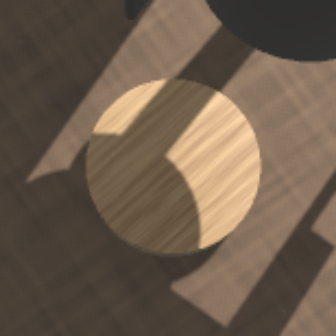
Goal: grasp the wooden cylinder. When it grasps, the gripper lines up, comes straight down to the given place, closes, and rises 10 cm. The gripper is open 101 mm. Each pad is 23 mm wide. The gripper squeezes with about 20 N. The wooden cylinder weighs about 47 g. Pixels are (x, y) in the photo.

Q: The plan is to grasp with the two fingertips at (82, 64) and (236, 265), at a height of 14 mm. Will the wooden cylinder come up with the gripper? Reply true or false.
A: true
